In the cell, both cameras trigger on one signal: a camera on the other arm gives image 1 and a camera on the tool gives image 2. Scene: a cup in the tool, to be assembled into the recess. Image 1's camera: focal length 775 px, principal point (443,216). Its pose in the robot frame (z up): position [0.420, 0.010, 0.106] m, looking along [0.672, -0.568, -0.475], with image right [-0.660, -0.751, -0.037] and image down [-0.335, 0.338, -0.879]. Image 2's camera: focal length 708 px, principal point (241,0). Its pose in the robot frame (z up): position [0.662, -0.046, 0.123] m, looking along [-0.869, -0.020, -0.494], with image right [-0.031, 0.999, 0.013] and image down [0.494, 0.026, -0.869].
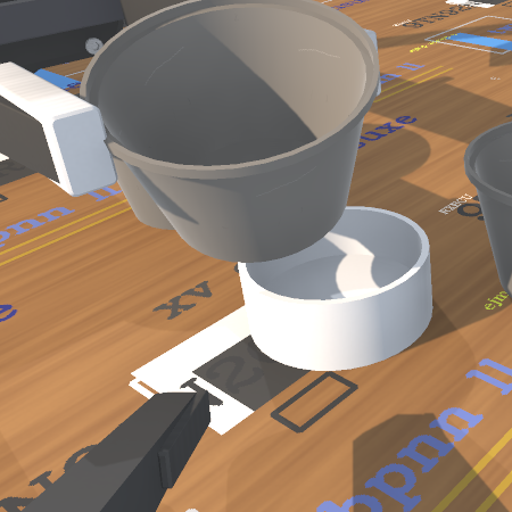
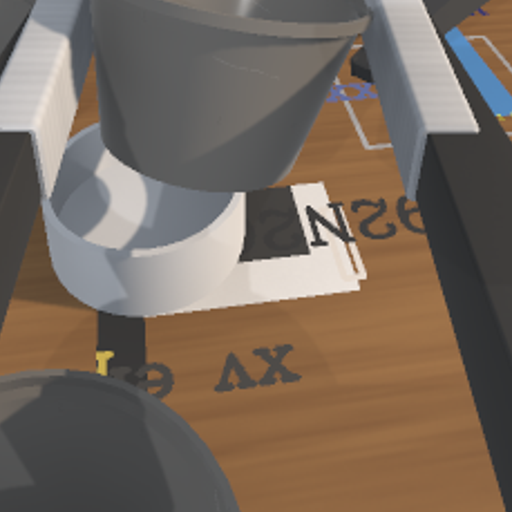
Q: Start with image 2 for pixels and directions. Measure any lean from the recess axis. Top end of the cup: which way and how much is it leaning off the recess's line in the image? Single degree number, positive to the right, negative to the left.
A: 12°
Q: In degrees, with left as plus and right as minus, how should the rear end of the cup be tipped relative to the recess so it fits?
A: +12°
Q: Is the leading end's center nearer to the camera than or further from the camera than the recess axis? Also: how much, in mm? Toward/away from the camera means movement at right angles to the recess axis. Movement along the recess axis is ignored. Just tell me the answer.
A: nearer, 8.7 mm
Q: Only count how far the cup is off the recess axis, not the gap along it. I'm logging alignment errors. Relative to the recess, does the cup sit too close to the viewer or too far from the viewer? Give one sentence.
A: It sits too close to the viewer.
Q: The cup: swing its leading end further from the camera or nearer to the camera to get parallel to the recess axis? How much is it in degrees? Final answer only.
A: further, 14 degrees
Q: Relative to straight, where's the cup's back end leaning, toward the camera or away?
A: It's leaning away from the camera.
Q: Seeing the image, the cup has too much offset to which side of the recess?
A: The right
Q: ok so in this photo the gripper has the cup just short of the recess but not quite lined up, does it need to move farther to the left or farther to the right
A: farther to the left
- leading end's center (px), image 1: (260,195)
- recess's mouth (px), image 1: (334,250)
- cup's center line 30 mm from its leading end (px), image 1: (235,81)
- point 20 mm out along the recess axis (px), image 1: (325,169)
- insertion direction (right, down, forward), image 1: [0.04, 0.88, 0.47]
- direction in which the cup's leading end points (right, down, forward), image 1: [-0.02, 0.68, 0.73]
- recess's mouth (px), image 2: (144,175)
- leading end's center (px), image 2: (198,141)
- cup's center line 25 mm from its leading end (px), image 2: (222,17)
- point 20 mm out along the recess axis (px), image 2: (138,99)
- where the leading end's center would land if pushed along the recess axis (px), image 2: (199,201)
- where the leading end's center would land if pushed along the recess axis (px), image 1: (271,258)
